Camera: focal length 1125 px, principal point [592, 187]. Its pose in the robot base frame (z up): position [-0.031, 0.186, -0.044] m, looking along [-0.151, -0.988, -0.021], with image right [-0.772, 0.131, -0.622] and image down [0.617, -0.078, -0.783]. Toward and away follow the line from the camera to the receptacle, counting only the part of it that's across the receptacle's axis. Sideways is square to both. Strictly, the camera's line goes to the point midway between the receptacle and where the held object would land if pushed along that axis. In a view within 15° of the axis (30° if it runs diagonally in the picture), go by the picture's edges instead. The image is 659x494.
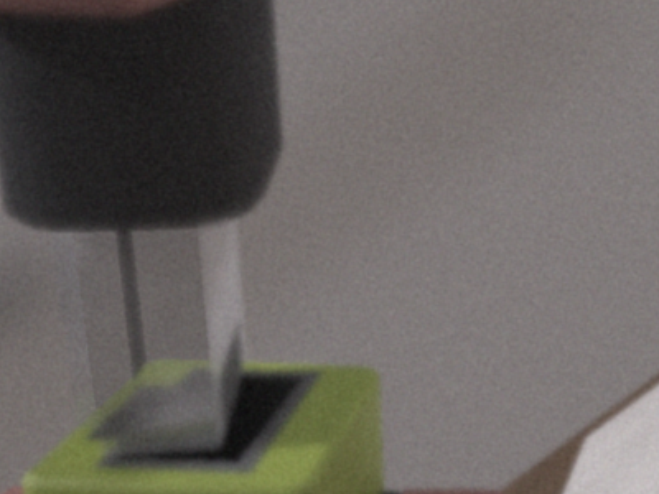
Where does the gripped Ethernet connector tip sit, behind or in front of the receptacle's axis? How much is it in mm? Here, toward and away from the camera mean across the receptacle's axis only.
1.1 mm behind
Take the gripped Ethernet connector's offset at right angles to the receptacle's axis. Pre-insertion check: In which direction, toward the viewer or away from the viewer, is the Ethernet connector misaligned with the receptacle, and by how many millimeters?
Away from the viewer, 1.1 mm
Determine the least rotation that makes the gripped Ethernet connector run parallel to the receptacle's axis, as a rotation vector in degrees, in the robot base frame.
[4, 1, 3]
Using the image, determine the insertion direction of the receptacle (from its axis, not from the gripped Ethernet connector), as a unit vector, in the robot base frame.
[0.56, -0.32, -0.76]
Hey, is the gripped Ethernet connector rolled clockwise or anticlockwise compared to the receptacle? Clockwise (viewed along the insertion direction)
anticlockwise
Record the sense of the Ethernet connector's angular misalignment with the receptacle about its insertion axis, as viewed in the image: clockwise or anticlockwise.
anticlockwise
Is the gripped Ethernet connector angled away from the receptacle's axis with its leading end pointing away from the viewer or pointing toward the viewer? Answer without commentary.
away
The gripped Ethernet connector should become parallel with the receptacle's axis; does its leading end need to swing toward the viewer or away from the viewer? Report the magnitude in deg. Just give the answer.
5° toward
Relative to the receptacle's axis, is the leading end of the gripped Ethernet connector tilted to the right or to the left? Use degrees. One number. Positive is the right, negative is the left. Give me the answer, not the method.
0
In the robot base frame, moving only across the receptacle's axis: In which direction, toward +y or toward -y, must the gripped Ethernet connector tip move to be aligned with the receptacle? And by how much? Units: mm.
0.5 mm +y
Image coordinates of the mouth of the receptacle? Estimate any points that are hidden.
[218, 415]
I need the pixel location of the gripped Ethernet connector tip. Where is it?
[180, 404]
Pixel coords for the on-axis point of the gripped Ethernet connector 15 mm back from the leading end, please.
[157, 181]
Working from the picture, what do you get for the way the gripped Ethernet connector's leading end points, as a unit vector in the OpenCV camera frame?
[-0.03, 0.95, 0.33]
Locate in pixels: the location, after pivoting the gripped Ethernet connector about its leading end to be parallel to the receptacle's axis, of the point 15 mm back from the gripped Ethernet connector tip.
[158, 176]
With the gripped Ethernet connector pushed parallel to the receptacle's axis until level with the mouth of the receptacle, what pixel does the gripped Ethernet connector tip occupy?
[181, 413]
